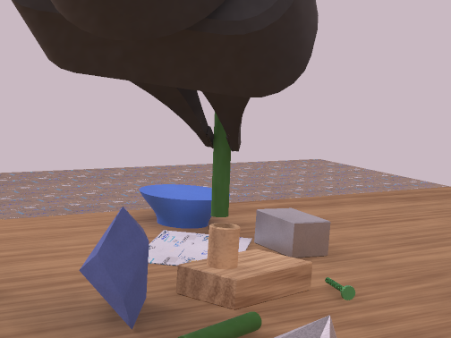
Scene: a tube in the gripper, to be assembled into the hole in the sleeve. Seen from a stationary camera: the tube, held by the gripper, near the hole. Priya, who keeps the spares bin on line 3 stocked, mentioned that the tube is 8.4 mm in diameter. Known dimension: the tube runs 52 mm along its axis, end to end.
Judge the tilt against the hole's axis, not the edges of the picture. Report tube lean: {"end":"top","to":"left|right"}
{"end":"top","to":"left"}

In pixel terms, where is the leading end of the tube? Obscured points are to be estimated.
(219, 215)

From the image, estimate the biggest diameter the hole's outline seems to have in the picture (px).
23

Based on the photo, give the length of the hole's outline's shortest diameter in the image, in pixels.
4

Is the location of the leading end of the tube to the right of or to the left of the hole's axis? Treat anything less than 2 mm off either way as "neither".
Left

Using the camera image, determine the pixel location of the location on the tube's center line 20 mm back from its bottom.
(221, 174)

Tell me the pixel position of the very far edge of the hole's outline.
(225, 223)

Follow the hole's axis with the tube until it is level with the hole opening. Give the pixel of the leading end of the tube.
(219, 225)

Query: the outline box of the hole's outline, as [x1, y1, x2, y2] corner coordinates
[213, 223, 236, 228]

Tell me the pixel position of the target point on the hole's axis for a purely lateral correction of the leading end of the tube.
(225, 216)

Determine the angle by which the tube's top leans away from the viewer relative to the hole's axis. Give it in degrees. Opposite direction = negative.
0

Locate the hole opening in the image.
(224, 225)

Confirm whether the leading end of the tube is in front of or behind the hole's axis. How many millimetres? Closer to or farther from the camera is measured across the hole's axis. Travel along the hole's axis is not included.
Can't tell exactly from this view: probably between 2.0 mm in front and 8.0 mm behind. I'd look again from closer, or from another side.
